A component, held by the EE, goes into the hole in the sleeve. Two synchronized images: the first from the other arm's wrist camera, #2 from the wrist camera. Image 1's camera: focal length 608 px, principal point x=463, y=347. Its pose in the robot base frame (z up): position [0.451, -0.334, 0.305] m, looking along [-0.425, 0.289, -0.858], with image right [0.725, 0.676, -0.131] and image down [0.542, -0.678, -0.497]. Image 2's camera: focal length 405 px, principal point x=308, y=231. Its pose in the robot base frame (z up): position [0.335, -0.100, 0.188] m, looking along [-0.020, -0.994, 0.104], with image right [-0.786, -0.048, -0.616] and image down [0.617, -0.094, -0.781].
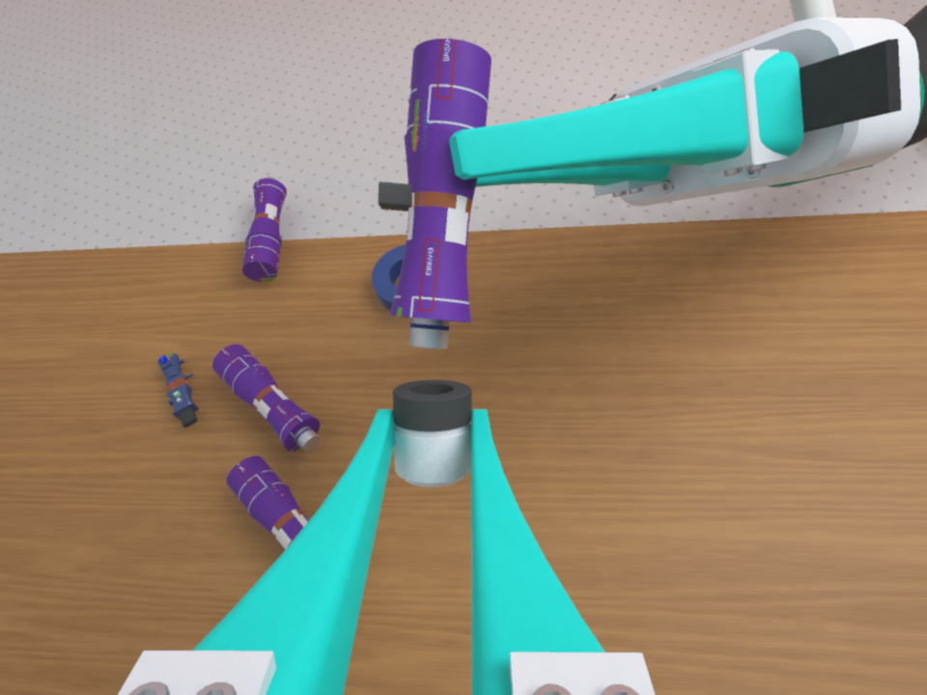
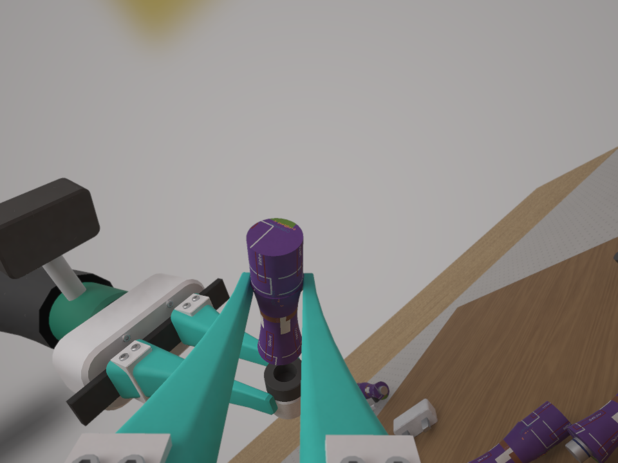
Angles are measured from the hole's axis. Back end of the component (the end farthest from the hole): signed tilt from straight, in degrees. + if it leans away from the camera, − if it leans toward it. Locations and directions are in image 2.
-10.0°

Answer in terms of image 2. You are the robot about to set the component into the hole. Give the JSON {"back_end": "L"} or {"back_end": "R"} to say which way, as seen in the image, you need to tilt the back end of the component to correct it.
{"back_end": "L"}

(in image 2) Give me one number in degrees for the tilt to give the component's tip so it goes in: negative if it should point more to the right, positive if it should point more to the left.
-3.4°

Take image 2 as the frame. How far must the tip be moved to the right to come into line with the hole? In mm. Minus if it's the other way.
+0.5

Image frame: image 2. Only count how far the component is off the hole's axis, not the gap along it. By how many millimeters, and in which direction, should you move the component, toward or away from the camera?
1.6 mm toward the camera

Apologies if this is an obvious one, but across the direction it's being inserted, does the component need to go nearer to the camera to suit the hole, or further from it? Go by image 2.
nearer
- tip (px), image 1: x=428, y=347
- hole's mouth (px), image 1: x=432, y=388
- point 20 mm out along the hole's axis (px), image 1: x=431, y=314
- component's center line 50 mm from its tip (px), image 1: x=444, y=153
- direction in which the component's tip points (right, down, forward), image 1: [-0.09, 1.00, 0.03]
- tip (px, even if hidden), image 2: x=281, y=353
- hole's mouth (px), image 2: x=285, y=372
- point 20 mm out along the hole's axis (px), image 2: x=280, y=343
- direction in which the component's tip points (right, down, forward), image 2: [-0.02, 0.75, 0.66]
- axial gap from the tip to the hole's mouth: 11.5 mm
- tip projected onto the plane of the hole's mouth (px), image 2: x=283, y=369
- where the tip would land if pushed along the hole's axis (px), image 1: x=428, y=390

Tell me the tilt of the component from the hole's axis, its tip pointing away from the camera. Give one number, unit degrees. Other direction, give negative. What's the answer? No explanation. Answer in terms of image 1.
-8.9

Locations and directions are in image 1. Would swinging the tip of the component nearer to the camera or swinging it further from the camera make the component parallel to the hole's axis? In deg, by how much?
further, 8.9 deg
